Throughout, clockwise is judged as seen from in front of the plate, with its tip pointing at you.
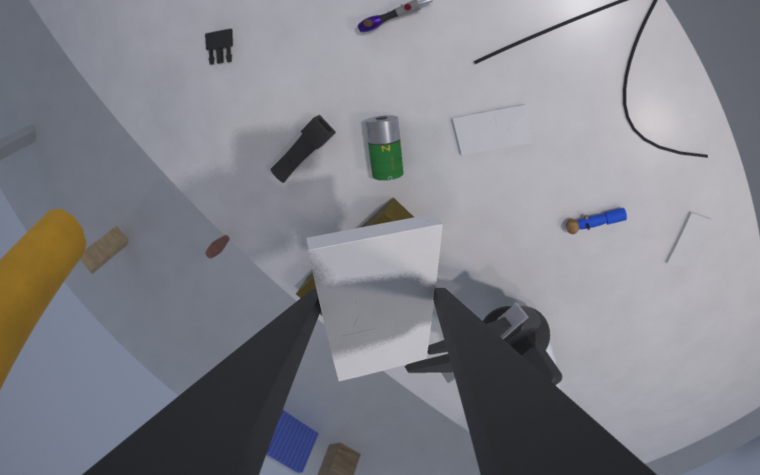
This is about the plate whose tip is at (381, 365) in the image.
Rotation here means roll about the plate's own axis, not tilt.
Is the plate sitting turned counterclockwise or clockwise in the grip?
Clockwise
